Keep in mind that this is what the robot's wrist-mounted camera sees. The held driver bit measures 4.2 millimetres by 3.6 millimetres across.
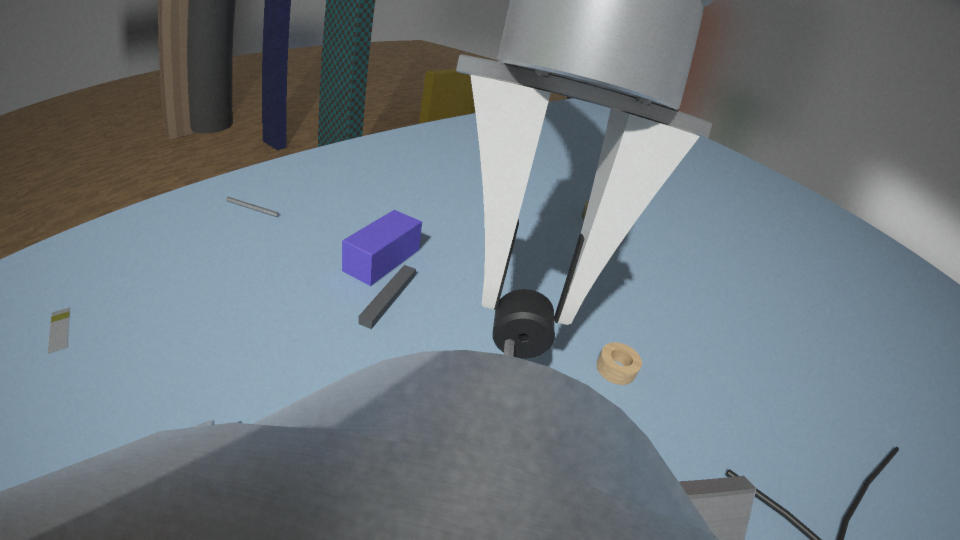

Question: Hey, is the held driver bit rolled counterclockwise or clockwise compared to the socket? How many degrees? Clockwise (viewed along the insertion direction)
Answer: Unclear from this view: probably between 0° and 29° counterclockwise. I'd look again from closer, or from another side.
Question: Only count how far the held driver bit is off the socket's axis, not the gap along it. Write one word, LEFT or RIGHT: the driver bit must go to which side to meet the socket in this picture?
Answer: RIGHT
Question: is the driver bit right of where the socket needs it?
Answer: no
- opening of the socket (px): (523, 337)
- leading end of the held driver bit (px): (509, 342)
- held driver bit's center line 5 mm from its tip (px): (508, 351)
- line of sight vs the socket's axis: 42°
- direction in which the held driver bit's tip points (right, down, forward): [0.10, -0.56, 0.82]
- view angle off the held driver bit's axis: 43°
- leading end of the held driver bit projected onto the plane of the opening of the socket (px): (510, 338)
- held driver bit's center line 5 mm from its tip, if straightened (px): (508, 351)
